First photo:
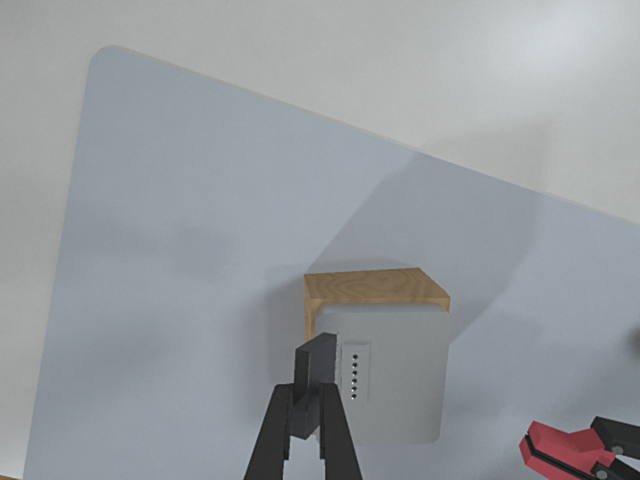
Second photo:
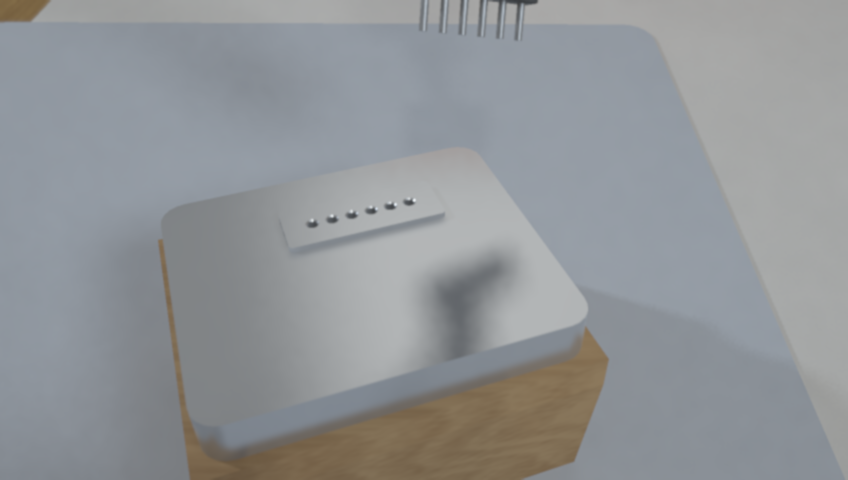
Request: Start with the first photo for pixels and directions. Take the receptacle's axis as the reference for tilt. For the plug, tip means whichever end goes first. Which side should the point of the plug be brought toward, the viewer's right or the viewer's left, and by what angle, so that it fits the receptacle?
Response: The viewer's left, 23°
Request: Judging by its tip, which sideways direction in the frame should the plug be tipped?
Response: Left
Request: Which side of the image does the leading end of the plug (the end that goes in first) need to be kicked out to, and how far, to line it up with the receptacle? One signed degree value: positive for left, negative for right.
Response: 23°
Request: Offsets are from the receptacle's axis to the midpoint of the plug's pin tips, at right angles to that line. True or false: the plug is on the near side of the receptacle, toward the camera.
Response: True
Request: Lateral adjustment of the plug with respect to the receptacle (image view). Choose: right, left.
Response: Right
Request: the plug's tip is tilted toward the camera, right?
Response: no
